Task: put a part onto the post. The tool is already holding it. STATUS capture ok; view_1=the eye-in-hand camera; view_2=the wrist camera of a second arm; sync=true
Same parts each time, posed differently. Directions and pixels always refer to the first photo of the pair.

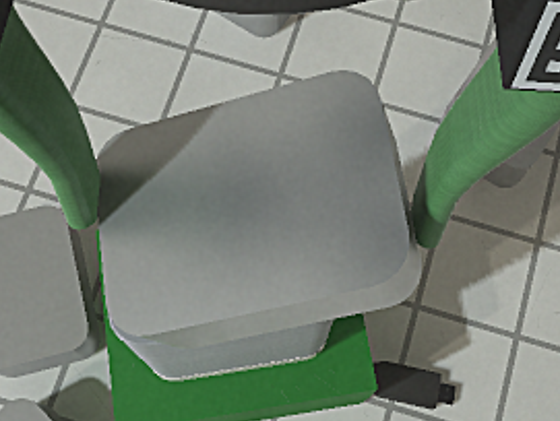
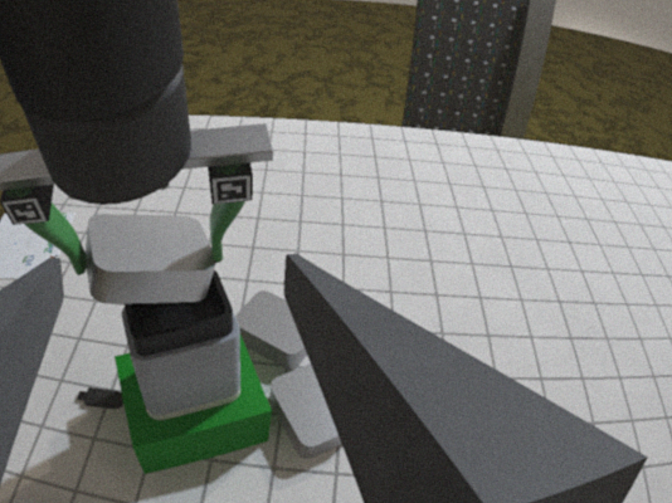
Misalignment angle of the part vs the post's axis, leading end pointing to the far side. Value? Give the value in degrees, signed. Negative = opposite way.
1

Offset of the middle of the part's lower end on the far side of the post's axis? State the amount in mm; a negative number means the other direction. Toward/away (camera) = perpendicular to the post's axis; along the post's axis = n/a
-8.5

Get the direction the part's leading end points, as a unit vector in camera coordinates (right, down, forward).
[0.26, 0.22, 0.94]

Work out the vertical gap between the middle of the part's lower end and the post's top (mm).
18.9 mm

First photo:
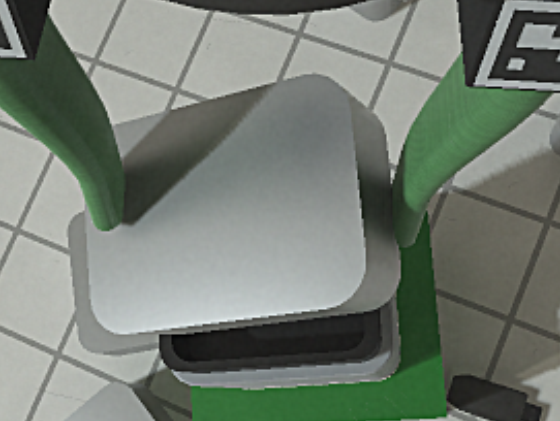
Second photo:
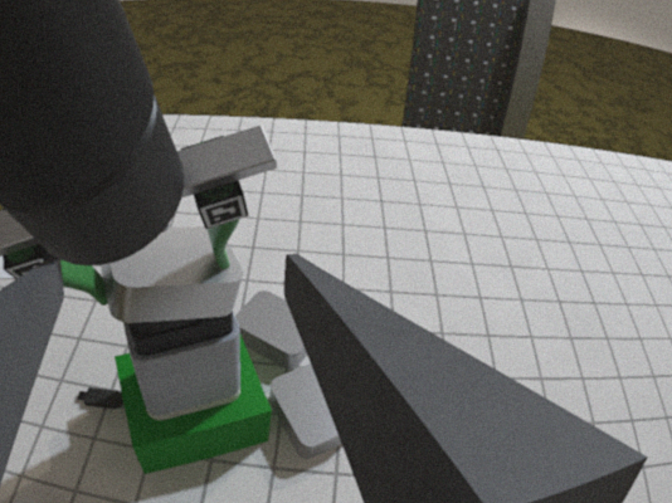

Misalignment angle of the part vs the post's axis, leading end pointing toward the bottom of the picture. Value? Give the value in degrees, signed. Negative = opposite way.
-4

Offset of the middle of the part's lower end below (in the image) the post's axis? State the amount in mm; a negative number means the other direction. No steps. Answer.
-11.2

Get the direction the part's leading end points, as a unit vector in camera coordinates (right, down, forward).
[0.41, 0.08, 0.91]

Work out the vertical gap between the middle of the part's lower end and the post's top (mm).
24.2 mm

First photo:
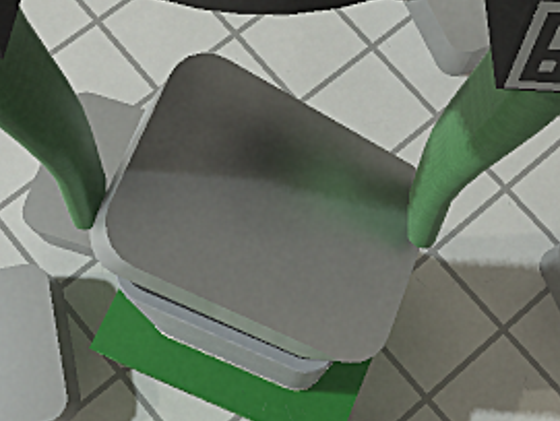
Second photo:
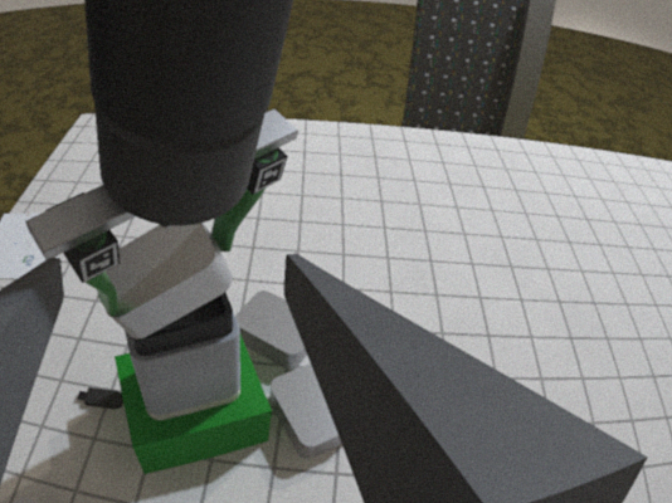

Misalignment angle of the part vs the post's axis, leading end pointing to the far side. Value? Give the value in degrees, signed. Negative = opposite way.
10

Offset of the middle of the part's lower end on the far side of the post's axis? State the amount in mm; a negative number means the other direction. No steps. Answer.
-0.2

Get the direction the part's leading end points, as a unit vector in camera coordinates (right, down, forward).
[-0.39, 0.07, 0.92]

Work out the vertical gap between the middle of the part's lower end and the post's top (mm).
14.0 mm

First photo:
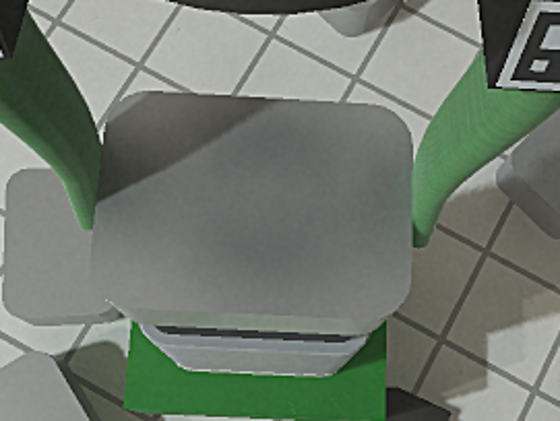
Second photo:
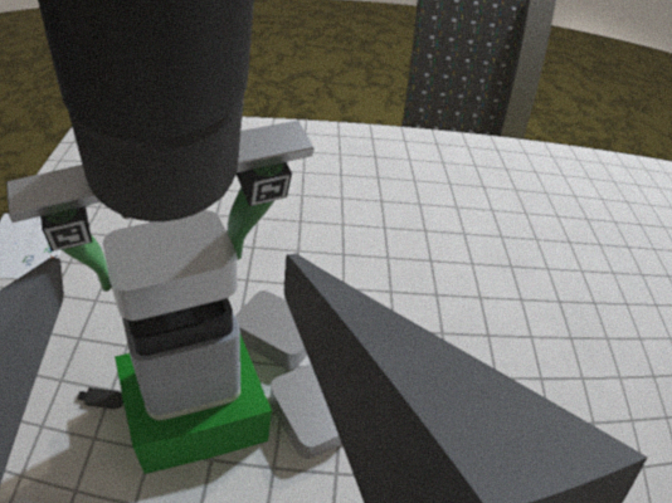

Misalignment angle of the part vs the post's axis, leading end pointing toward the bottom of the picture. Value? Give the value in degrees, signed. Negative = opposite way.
0

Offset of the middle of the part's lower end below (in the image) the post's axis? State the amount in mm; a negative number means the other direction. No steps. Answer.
0.0

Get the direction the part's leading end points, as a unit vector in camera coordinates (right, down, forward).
[-0.04, 0.22, 0.97]

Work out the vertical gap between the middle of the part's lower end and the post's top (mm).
19.3 mm

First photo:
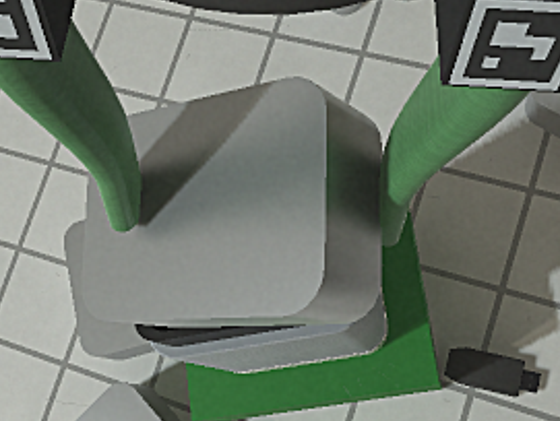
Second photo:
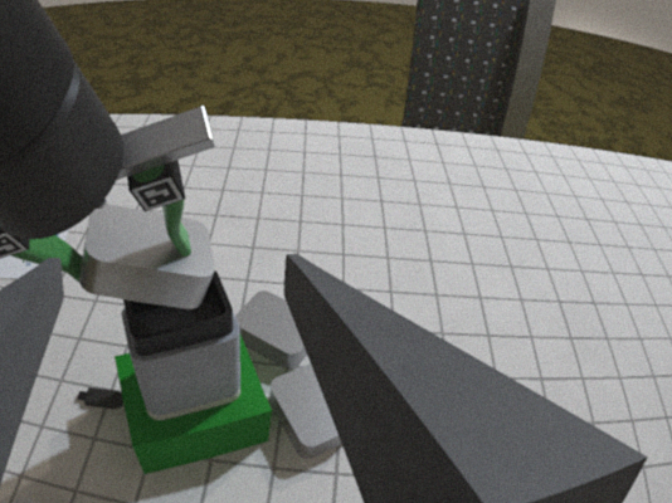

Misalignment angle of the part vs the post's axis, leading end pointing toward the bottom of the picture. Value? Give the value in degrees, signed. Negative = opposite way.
-2

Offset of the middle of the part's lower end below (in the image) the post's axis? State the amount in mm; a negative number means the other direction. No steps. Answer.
0.0

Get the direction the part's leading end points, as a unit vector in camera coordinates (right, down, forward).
[0.54, 0.13, 0.83]

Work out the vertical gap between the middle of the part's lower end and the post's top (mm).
27.5 mm
